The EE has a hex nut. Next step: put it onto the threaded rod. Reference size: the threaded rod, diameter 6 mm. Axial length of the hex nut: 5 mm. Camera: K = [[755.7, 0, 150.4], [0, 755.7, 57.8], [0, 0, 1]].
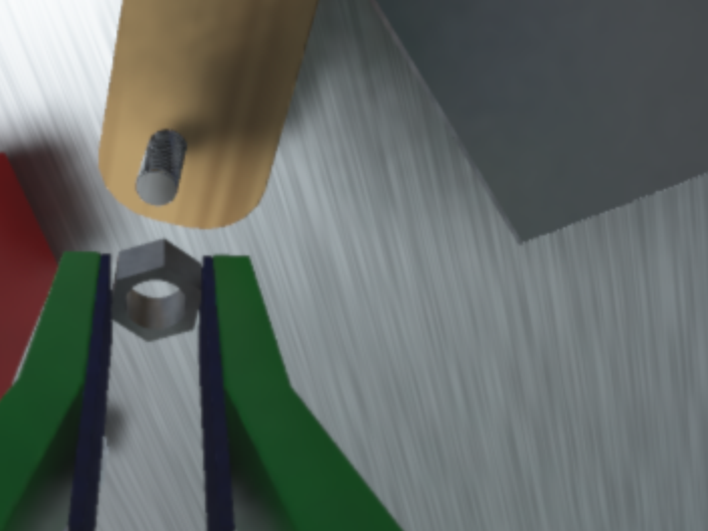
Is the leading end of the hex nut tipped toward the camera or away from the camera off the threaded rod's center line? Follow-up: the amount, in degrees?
2° away
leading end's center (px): (156, 274)
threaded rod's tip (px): (156, 189)
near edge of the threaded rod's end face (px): (160, 172)
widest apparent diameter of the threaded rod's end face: 42 px
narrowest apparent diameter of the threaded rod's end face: 34 px
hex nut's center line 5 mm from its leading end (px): (155, 304)
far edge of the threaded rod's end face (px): (152, 205)
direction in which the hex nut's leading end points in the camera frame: [0.02, -0.41, 0.91]
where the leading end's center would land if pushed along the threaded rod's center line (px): (174, 192)
